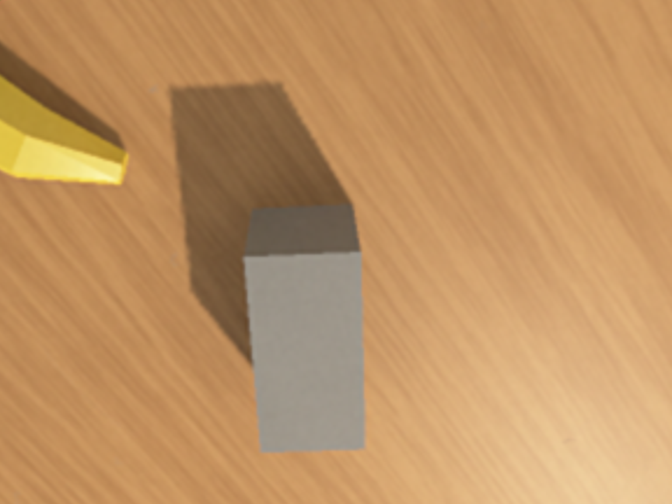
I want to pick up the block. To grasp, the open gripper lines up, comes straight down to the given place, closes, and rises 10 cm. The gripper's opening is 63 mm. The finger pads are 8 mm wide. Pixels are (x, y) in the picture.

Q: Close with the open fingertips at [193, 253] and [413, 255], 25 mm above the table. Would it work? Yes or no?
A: Yes
